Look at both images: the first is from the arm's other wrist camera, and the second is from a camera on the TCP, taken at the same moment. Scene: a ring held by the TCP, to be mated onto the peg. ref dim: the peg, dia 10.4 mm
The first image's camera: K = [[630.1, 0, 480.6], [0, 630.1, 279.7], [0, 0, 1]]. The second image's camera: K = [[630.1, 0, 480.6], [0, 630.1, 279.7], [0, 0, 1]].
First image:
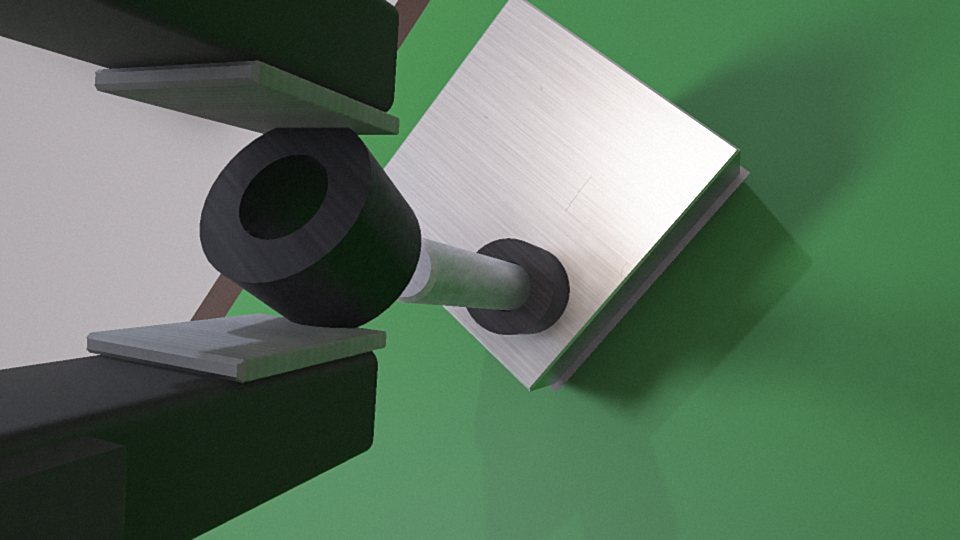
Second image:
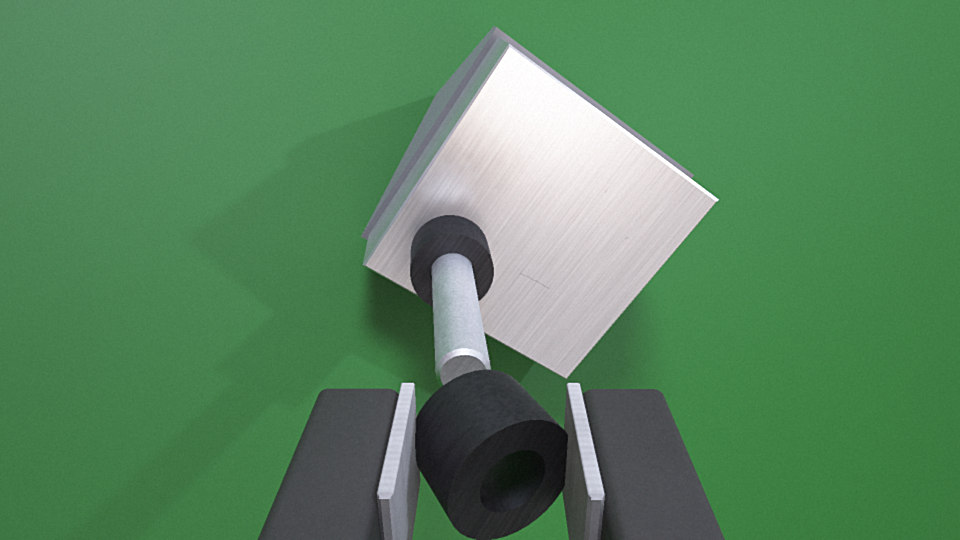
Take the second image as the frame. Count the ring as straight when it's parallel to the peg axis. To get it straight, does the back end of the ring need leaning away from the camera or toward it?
Toward the camera

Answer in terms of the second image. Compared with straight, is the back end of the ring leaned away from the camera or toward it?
Away from the camera
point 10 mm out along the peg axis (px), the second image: (467, 407)
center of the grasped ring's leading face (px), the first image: (346, 257)
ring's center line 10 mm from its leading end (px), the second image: (498, 462)
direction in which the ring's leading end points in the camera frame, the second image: [-0.46, -0.39, 0.80]
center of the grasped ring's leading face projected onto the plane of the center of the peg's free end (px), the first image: (403, 268)
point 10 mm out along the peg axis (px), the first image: (369, 261)
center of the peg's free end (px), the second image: (463, 374)
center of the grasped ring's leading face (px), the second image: (469, 425)

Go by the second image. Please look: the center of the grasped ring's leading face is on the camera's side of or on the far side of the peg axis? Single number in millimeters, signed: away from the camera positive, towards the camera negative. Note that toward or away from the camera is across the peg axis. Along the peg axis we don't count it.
0
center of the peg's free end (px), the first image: (405, 268)
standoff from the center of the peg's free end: 15 mm
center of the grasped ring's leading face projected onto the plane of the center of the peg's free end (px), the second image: (463, 373)
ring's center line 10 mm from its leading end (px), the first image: (304, 217)

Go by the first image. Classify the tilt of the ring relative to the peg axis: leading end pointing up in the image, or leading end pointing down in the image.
down

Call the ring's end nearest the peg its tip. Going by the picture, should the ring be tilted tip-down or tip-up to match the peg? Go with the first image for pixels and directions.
tip-up
